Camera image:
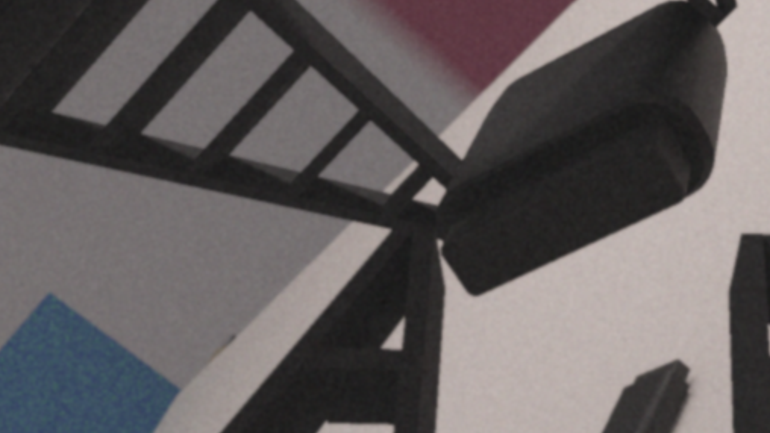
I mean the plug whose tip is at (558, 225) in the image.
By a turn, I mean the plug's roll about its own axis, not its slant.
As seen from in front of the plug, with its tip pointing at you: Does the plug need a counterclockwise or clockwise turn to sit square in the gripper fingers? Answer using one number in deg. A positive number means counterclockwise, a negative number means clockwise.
15
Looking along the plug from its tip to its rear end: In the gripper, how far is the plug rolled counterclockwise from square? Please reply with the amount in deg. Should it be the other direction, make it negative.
-15
